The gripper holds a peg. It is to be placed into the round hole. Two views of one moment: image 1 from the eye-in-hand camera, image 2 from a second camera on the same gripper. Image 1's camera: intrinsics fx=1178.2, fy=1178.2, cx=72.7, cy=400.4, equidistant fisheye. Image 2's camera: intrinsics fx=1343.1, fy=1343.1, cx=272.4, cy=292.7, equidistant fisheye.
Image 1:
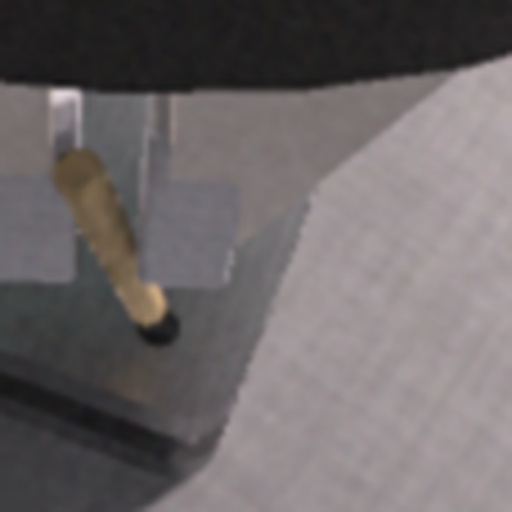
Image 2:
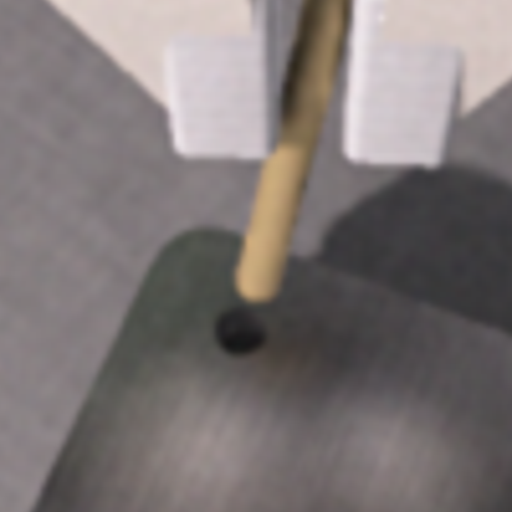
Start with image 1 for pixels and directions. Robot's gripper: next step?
Swing the peg's tail end 8° to the right and 16° away from the viewer, pivoting on its tip. Move the peg 1.8 mm to the right and 1.9 mm away from the viewer. Then push it straight in.
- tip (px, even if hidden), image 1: (147, 308)
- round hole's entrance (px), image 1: (158, 327)
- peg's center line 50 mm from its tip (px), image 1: (78, 173)
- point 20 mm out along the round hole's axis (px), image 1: (170, 250)
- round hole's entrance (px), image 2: (240, 331)
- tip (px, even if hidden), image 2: (257, 286)
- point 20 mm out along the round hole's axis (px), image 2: (232, 256)
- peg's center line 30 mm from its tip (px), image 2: (308, 81)
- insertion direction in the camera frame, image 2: [0.02, 0.39, 0.92]
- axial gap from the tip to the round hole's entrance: 8.6 mm
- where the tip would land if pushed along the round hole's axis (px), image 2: (259, 317)
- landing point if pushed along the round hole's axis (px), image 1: (143, 338)

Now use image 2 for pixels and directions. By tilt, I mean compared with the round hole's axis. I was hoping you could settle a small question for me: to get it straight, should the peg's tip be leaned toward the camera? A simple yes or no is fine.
No
